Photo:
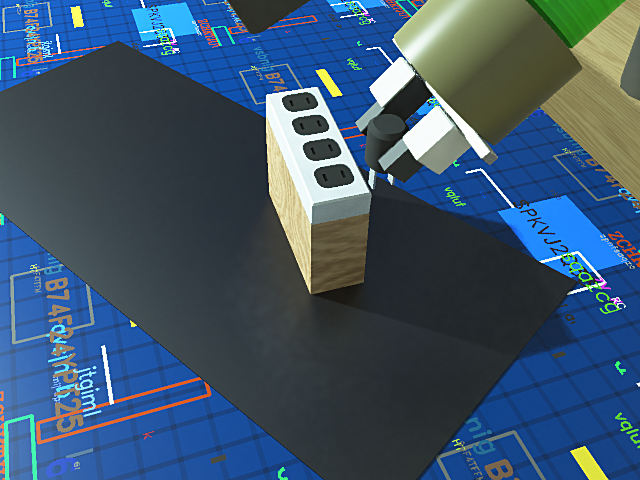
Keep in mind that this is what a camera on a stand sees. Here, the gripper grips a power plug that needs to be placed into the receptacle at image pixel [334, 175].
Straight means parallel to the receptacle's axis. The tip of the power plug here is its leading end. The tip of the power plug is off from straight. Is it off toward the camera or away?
toward
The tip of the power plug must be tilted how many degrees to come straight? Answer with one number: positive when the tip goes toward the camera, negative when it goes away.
-3°
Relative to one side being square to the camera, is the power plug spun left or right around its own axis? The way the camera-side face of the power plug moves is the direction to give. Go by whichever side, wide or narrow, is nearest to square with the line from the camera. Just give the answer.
right
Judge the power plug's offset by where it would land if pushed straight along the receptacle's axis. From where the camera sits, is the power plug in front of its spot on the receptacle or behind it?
in front
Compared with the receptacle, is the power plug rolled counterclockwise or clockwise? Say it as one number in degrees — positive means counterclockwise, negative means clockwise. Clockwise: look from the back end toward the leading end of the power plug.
3
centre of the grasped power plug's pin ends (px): (381, 184)
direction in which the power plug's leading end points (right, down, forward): [-0.03, 0.69, 0.72]
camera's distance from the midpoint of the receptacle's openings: 45.4 cm
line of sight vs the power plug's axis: 49°
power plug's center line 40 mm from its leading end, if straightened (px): (389, 133)
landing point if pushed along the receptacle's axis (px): (376, 216)
